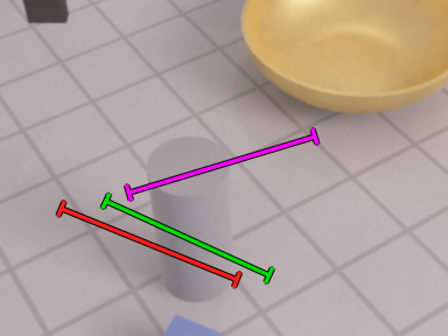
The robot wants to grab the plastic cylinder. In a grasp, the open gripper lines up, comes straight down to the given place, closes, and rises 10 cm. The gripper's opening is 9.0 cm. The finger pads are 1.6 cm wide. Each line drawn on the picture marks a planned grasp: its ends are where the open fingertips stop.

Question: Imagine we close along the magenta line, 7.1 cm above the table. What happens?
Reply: It's held firmly, and lifts cleanly.
